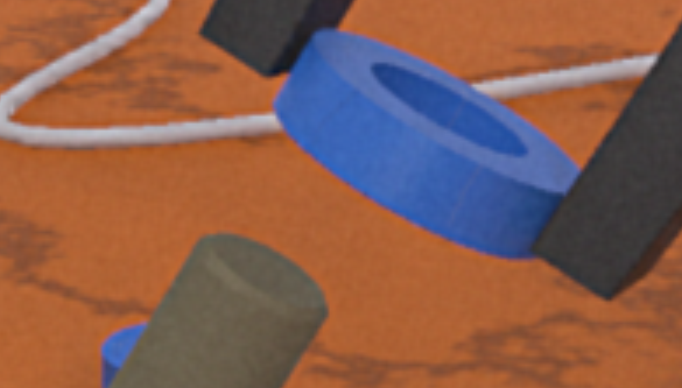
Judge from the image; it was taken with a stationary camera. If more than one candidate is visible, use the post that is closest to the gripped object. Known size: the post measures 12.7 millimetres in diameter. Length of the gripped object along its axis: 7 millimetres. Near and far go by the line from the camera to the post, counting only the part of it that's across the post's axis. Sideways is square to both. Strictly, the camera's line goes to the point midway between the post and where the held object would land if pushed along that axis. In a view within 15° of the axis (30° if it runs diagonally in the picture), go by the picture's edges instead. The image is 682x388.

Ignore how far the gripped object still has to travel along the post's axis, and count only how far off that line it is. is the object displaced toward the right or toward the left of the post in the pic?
toward the right
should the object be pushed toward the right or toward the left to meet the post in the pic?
toward the left
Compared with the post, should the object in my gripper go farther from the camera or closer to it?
It should go closer to the camera.
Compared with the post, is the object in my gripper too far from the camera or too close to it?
It's too far from the camera.
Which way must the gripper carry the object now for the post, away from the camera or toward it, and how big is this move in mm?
Toward the camera, 12.4 mm.
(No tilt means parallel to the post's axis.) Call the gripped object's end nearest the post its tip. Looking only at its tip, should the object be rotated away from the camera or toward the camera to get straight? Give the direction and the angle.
Away from the camera, 2.7°
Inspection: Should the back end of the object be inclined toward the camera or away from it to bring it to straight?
The back end should be inclined 2.7° toward the camera.
